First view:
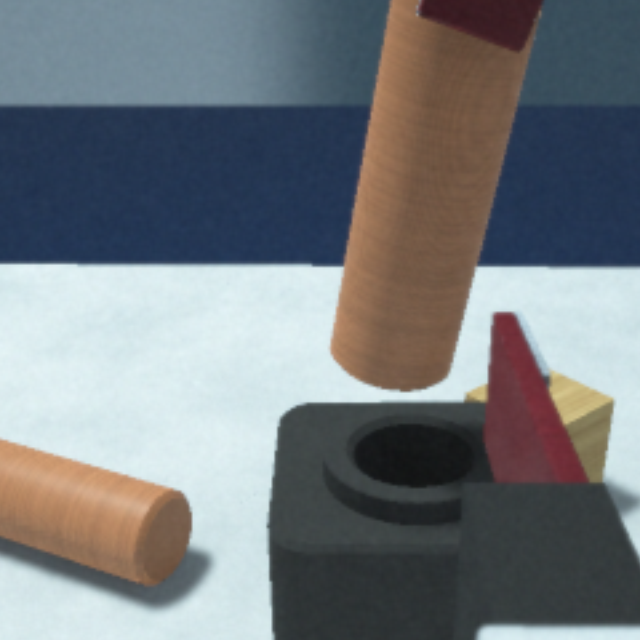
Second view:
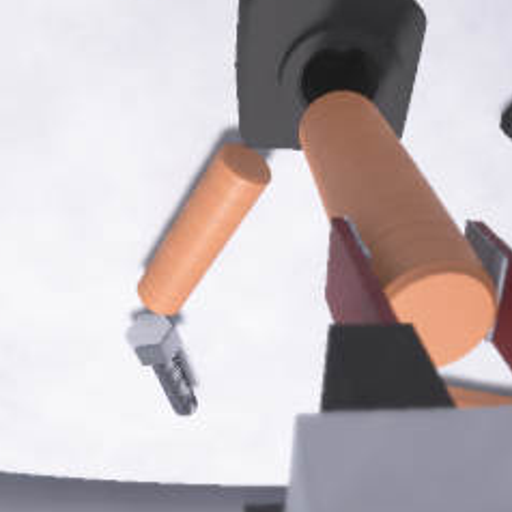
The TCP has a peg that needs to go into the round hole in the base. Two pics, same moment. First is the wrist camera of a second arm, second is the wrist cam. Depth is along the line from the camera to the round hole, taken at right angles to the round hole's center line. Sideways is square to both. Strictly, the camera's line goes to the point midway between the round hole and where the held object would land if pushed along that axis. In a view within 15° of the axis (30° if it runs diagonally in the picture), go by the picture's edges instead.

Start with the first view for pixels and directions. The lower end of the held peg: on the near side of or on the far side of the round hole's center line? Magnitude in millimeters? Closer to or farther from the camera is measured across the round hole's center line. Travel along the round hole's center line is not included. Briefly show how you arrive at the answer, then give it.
The first view: tip at [388, 363], round hole at [413, 448]
The second view: tip at [340, 129], round hole at [341, 84]
Let g be the gap along the axis, d the offset away from the first view's camera, and s the offset to the right in the first view
s ≈ -7.1 mm
In the first view it looks 21.5 mm out along the axis: 0.84 g + 0.54 d + 0.01 s = 21.5
In the second view it looks -6.2 mm across the axis (right is positive): -0.87 d + 0.49 s = -6.2
Solving: g = 23.7 mm, d = 3.1 mm
So: Far side, 3.1 mm

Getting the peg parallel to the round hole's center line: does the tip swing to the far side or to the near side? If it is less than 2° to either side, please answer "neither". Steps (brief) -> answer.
If it were straight, the peg would be seen about 62° from end-on
It's seen about 62° from end-on
Its tail end leans 62 - 62 = 0°
So: neither

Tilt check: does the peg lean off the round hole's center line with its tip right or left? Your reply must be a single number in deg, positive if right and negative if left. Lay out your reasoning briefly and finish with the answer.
Tip at [388, 363]
50 mm back along its center line: [429, 175]
If it were straight, that would be at [392, 171]
The difference has a component of 36.2 px right
At about 4.35 px/mm, that's 36.2 / 4.35 = 8.3 mm
Its tail end leans asin(8.3 / 50) = 10° that way, so its tip points left
So: -10
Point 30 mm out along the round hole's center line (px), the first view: [417, 347]
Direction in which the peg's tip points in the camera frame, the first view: [-0.16, 0.84, 0.51]
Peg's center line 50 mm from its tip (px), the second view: [372, 191]
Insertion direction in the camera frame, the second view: [0.01, -0.70, 0.72]
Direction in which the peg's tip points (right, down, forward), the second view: [-0.02, -0.57, 0.82]
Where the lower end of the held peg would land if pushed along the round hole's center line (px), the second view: [330, 98]
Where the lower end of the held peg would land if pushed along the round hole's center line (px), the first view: [387, 441]
